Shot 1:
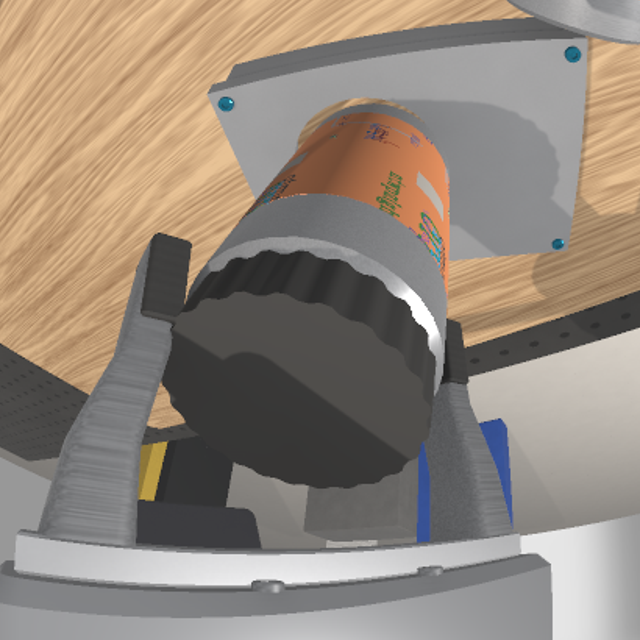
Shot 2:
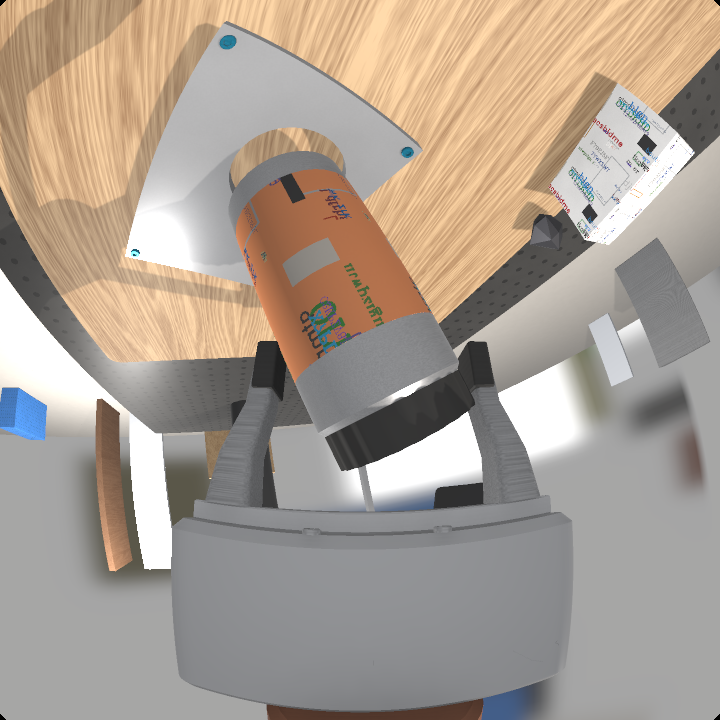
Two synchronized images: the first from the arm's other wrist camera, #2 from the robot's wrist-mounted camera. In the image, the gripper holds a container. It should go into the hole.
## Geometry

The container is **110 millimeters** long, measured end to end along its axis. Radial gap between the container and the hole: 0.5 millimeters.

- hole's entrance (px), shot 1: (366, 160)
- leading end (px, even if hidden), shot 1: (375, 173)
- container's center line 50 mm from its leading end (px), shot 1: (350, 240)
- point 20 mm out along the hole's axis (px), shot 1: (366, 193)
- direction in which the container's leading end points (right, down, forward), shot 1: [0.27, -0.60, 0.75]
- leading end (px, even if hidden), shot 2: (285, 196)
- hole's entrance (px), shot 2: (287, 178)
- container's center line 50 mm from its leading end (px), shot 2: (331, 285)
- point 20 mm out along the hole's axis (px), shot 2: (289, 204)
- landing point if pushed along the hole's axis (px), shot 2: (284, 183)
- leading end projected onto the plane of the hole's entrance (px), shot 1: (375, 157)
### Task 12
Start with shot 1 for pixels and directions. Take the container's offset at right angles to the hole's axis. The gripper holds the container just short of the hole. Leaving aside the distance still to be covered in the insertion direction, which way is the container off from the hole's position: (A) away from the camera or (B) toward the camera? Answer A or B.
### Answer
B
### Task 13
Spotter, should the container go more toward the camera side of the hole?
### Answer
No
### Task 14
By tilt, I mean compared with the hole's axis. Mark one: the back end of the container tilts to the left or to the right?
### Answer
left
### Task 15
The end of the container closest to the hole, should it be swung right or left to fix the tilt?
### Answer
It should be swung left.
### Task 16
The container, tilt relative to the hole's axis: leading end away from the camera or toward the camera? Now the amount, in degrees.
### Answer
away, 15.6°
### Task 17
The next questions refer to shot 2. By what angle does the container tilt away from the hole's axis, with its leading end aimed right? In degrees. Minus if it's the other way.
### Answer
-16.3
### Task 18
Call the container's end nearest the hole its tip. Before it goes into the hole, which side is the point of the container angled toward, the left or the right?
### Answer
It's angled toward the left.
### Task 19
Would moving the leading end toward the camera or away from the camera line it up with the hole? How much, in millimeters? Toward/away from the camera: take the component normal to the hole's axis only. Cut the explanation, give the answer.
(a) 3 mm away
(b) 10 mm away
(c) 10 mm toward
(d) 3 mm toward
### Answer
d
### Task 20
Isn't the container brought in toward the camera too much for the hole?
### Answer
No
